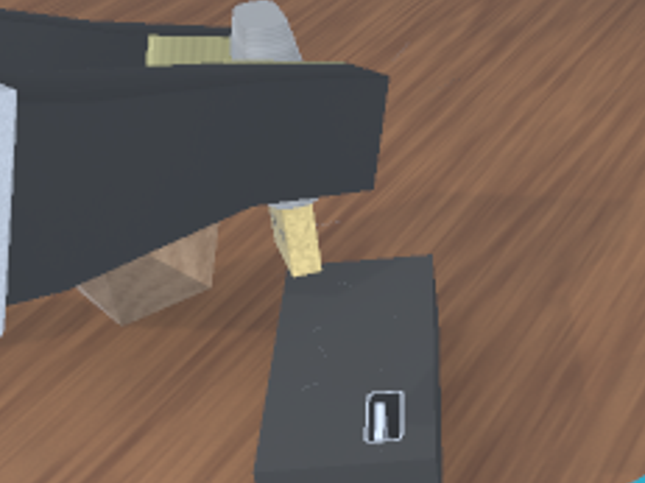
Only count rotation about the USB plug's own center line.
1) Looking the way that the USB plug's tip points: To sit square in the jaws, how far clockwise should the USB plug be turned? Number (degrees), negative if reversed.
-27
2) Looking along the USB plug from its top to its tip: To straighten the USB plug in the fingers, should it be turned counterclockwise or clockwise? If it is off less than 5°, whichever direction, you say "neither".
counterclockwise
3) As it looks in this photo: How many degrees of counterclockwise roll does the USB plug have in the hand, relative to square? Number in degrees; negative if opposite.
-27
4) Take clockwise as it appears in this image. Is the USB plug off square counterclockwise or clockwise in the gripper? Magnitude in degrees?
27° clockwise
